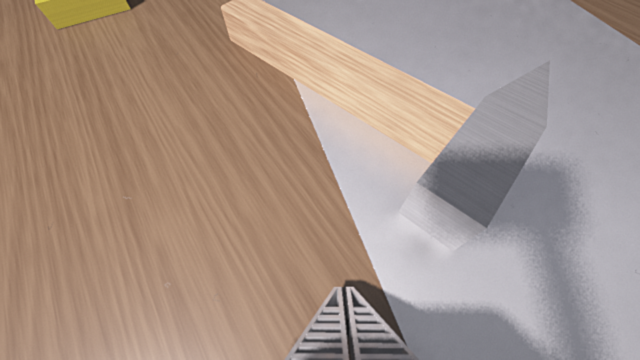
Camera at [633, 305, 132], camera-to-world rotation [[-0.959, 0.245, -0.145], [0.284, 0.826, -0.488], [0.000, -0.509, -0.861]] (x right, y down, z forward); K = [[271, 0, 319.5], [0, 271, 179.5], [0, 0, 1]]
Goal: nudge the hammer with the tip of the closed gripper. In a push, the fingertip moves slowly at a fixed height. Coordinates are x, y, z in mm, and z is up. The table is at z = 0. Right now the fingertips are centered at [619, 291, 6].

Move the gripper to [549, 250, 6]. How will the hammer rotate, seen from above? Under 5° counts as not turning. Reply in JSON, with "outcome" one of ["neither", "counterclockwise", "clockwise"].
{"outcome": "neither"}

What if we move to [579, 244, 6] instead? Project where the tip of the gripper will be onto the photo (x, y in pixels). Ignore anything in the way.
[384, 182]
